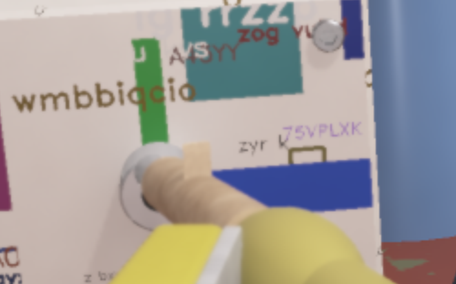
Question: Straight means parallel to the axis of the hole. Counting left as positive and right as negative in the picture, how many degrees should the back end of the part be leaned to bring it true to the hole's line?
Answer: 17.0°

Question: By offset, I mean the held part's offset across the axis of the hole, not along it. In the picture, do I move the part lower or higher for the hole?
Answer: Move it lower in the picture.

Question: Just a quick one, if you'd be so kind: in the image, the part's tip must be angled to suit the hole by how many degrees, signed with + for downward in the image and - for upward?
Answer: -1.7°
